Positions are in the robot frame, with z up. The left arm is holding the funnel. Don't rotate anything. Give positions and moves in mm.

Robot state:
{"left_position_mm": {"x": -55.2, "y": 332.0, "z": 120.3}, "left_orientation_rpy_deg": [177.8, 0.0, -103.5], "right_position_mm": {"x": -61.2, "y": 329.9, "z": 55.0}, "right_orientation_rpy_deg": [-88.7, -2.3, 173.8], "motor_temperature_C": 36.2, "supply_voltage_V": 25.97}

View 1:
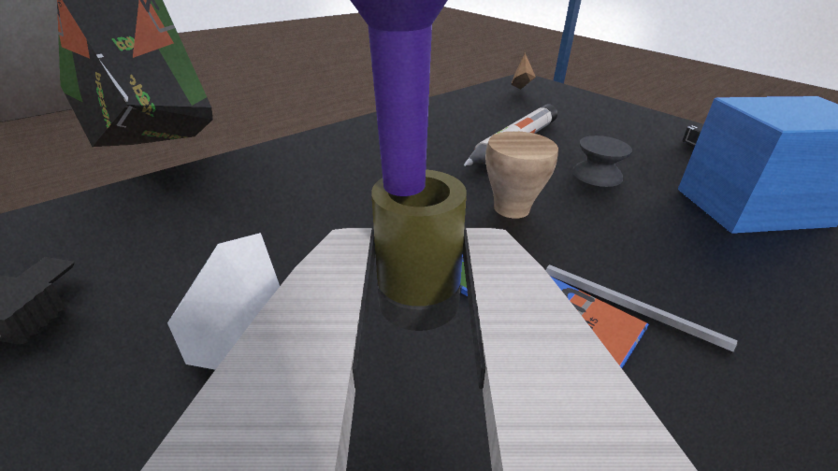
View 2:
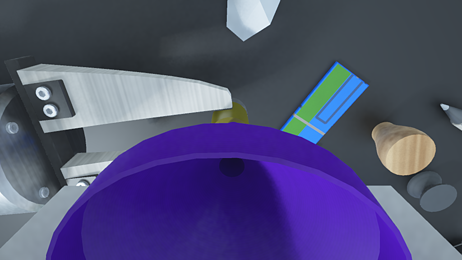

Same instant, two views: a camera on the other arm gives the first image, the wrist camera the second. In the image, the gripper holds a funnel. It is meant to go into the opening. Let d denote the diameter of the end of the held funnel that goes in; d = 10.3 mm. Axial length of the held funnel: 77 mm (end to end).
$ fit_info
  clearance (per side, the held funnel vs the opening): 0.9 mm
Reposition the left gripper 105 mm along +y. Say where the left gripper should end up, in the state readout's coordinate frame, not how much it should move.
{"x": -55.2, "y": 437.0, "z": 120.3}
